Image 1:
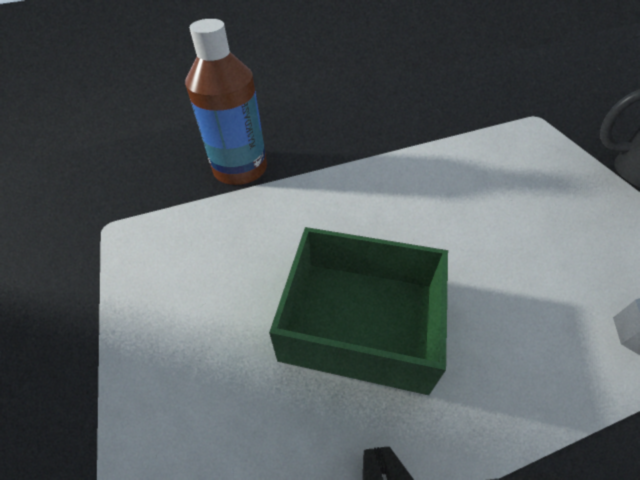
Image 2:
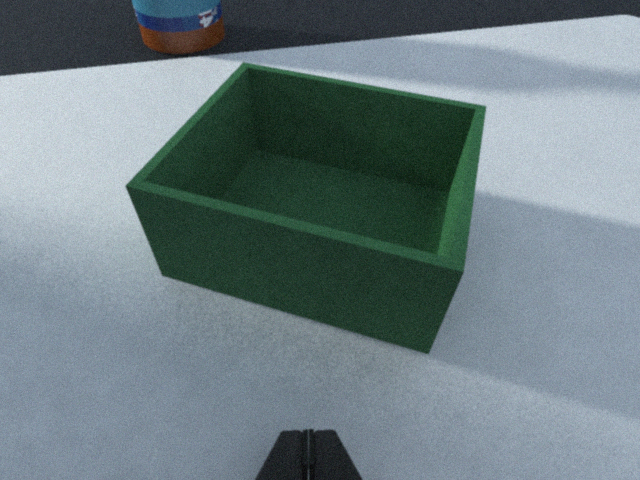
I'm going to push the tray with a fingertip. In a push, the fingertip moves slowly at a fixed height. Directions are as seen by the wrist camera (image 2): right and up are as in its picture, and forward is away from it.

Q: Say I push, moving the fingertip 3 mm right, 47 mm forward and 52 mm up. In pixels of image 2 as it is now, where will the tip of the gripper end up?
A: (318, 260)

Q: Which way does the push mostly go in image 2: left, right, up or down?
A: up

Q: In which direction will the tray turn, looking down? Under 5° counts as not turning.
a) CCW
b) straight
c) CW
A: b

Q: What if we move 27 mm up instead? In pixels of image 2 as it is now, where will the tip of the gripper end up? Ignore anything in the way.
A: (308, 350)

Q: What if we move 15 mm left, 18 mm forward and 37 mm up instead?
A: (265, 307)
